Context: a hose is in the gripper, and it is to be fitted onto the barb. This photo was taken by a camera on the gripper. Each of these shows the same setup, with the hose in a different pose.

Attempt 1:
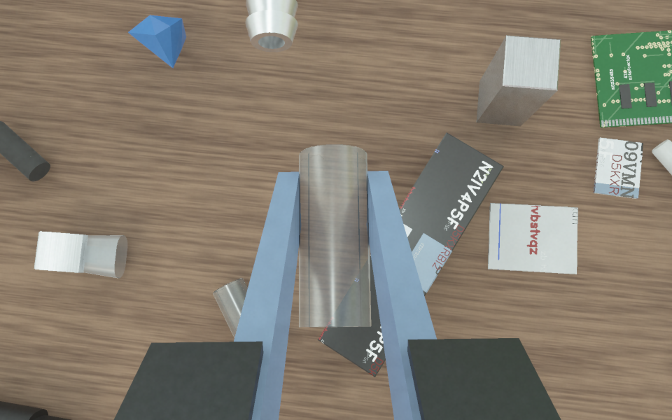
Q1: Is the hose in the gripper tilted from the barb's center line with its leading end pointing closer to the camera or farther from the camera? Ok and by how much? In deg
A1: 0°
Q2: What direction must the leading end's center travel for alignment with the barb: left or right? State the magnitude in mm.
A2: left, 16.0 mm
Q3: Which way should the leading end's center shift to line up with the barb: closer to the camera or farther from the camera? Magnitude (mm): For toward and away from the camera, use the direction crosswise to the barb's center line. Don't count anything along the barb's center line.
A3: closer, 17.2 mm
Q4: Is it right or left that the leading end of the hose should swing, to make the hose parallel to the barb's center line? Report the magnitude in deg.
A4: 0°
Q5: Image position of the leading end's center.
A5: (333, 154)
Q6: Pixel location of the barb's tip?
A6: (271, 42)
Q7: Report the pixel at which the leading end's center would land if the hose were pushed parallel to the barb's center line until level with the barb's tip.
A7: (332, 73)

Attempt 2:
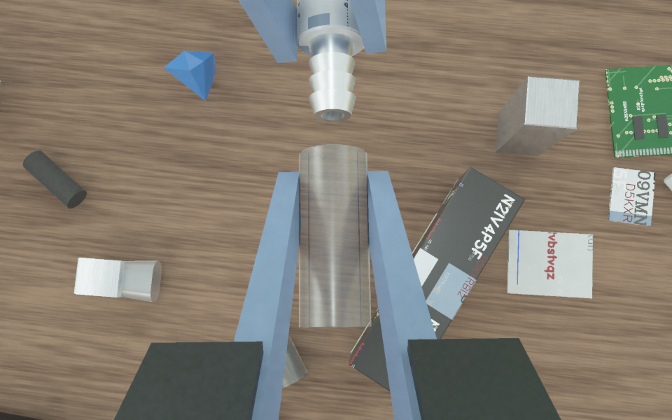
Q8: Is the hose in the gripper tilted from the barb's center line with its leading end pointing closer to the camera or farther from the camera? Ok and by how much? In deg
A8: 0°
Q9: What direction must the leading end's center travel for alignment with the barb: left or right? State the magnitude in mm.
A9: 0.0 mm
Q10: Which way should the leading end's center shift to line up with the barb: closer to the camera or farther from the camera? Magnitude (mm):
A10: 0.0 mm
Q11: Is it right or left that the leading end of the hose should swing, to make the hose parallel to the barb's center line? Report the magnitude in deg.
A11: 0°
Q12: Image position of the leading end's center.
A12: (333, 154)
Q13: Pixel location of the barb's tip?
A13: (332, 115)
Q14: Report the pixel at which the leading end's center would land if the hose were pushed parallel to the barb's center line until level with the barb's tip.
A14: (332, 115)

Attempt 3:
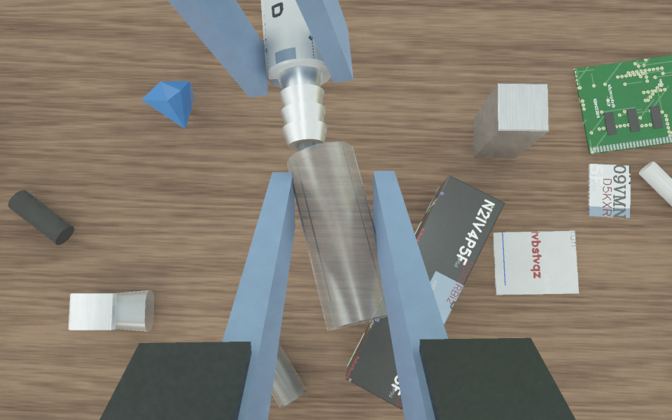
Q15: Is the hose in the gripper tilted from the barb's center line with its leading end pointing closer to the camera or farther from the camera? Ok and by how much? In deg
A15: farther, 2°
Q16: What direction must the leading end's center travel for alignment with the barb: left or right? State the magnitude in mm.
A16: left, 3.5 mm
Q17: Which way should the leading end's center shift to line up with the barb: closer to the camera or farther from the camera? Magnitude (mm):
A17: farther, 6.3 mm
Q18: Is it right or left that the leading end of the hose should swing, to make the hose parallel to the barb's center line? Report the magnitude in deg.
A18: right, 9°
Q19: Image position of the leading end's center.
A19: (319, 155)
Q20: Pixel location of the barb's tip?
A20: (306, 145)
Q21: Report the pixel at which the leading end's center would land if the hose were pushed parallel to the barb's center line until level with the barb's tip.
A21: (318, 136)

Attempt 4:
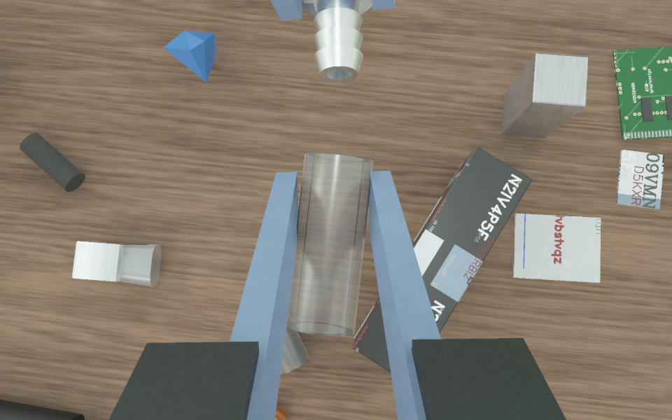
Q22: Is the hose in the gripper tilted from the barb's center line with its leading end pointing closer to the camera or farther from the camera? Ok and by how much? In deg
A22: closer, 11°
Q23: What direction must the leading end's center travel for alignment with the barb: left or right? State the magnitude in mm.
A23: right, 0.3 mm
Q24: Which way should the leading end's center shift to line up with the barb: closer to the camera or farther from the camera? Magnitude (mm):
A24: closer, 6.3 mm
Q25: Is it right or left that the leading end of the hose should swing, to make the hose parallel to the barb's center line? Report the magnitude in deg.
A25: left, 7°
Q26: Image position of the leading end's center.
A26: (339, 157)
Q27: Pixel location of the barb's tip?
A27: (338, 74)
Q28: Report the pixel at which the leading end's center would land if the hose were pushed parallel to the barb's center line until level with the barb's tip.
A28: (338, 84)

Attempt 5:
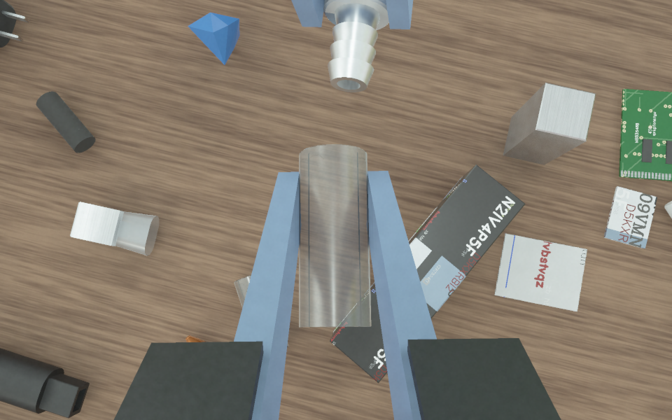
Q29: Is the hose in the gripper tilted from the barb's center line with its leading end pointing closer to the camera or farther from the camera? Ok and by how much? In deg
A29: farther, 1°
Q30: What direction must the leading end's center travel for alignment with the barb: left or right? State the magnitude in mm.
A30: right, 1.8 mm
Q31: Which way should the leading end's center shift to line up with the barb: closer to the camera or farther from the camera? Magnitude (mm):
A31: farther, 0.8 mm
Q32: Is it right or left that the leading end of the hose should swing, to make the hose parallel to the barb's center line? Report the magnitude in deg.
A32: right, 8°
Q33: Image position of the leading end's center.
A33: (333, 154)
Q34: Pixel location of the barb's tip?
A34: (348, 84)
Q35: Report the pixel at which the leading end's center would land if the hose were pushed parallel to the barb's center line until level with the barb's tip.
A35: (342, 82)
